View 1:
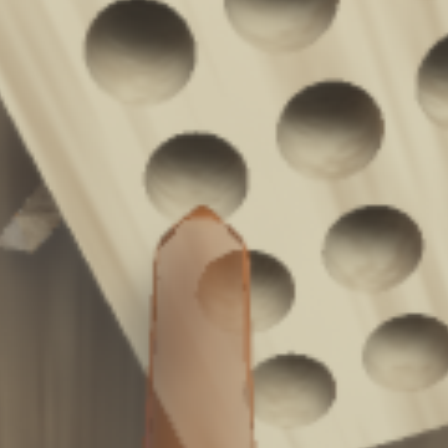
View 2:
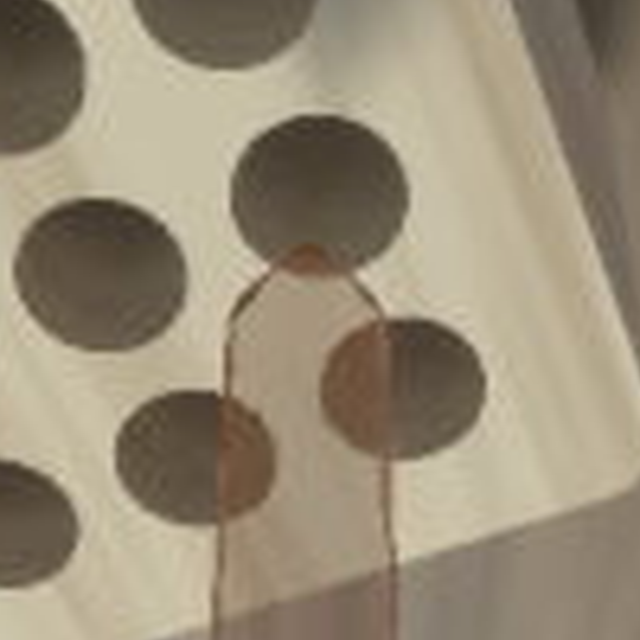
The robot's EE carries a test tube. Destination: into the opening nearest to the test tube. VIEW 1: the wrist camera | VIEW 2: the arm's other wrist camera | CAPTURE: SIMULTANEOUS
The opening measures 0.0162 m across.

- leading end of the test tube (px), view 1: (202, 215)
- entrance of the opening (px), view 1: (196, 180)
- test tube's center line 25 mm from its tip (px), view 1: (201, 311)
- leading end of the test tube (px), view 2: (308, 260)
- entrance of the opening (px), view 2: (319, 198)
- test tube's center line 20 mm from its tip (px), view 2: (306, 390)
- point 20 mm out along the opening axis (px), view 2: (318, 319)
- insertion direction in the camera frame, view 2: [0.00, -0.72, 0.69]
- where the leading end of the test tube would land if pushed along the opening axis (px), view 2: (308, 199)
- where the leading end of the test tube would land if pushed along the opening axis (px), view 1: (202, 180)
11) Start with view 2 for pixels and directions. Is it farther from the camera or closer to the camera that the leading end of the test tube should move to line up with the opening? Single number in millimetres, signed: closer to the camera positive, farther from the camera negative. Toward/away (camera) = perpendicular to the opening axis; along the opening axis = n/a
0.1
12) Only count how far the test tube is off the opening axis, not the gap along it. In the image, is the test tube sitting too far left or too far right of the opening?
Left
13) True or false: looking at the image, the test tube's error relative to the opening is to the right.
False
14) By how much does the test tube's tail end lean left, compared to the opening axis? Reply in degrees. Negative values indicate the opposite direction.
0
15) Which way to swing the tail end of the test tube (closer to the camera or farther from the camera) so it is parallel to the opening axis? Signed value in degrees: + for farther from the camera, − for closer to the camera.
0
